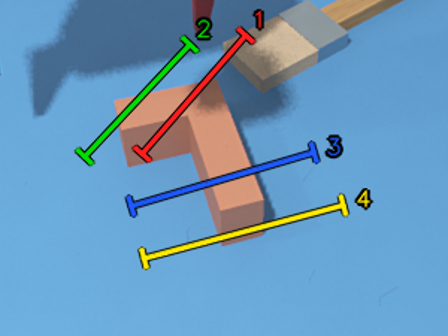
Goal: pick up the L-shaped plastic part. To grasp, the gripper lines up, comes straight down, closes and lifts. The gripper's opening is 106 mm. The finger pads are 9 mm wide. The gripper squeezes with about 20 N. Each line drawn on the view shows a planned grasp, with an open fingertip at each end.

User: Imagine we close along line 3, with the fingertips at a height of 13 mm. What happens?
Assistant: It's held firmly, and lifts cleanly.
